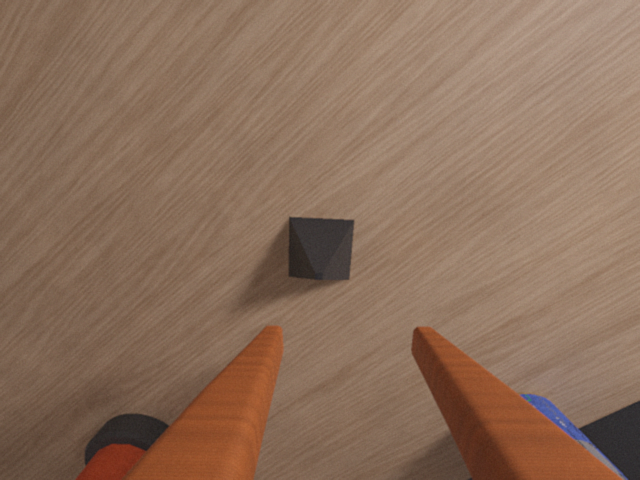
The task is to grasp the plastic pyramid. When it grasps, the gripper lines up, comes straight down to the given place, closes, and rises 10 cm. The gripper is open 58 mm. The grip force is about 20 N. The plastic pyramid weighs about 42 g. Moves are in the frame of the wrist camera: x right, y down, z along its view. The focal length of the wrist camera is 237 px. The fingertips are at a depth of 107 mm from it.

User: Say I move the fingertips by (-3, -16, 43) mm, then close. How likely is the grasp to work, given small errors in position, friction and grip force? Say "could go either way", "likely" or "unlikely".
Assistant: could go either way

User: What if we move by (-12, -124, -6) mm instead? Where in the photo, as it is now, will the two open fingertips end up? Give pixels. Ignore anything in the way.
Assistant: (252, 54) and (388, 52)

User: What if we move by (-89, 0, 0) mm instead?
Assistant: (85, 339) and (212, 340)
